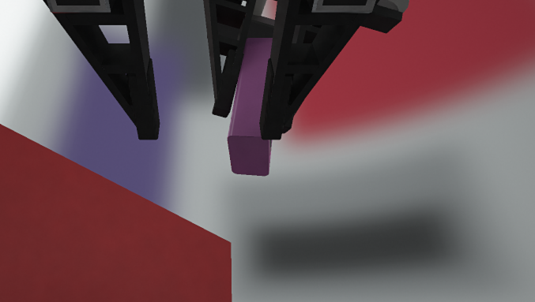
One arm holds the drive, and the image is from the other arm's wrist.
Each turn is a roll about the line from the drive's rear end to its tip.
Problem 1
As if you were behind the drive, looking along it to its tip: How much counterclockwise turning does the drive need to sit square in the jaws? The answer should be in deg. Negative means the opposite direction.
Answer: 19.5
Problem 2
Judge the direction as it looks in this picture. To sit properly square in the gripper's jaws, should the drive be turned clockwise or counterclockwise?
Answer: clockwise
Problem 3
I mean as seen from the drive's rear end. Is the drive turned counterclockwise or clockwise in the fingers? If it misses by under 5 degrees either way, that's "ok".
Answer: clockwise
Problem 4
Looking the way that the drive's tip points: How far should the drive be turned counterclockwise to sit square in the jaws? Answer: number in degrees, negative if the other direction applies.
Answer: 19.5
